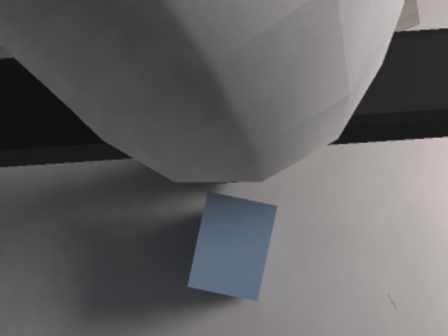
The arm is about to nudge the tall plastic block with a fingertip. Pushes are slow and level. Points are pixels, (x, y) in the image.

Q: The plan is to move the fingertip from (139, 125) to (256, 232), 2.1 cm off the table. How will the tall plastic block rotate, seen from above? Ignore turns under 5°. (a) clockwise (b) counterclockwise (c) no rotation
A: a
